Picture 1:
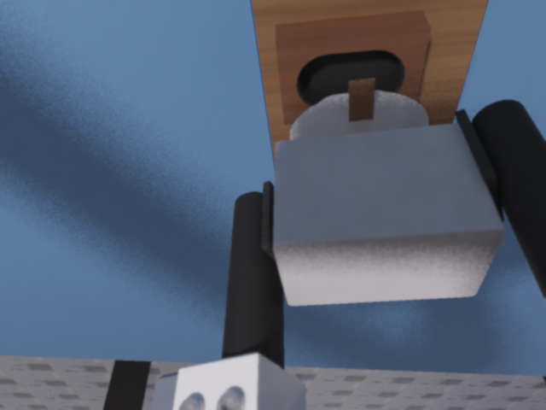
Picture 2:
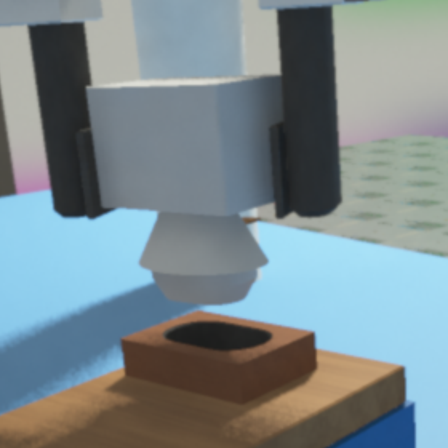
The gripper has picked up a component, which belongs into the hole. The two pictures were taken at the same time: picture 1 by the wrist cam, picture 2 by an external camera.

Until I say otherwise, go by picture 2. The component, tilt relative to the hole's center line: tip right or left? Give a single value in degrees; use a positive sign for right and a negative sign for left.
0
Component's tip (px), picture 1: (354, 111)
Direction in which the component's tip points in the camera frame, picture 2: [0.07, 0.95, 0.31]
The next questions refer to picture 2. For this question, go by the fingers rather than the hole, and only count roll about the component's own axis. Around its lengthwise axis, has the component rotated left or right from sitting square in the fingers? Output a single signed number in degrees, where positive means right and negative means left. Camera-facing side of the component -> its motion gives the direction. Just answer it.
-20
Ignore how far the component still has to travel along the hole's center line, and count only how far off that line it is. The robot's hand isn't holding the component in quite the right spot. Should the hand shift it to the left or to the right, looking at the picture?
It should shift it to the right.
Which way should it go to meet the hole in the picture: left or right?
Right
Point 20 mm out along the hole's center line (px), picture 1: (359, 129)
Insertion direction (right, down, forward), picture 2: [0.06, 0.95, 0.32]
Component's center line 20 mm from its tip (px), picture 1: (363, 165)
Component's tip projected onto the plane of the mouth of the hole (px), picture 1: (349, 88)
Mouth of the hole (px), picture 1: (350, 81)
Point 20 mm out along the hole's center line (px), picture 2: (209, 252)
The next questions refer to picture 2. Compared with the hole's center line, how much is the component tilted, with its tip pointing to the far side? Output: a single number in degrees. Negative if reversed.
-1
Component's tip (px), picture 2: (206, 296)
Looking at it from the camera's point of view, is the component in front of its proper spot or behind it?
front
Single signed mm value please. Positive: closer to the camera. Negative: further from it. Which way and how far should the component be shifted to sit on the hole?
-1.6
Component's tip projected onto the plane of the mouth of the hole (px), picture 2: (210, 337)
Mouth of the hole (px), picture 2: (216, 335)
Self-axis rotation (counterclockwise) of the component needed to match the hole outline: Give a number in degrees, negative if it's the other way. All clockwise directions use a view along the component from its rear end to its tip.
-3
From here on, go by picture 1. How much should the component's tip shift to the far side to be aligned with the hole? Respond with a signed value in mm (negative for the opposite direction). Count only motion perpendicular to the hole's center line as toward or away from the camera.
-2.2
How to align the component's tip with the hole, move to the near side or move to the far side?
Near side
